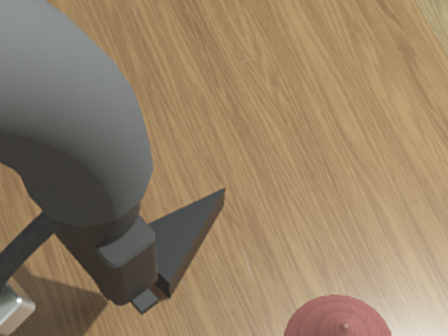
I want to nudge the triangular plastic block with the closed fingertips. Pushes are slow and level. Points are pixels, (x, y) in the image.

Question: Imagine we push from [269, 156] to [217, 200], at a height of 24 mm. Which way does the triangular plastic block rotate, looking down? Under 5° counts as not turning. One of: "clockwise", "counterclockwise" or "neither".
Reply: neither
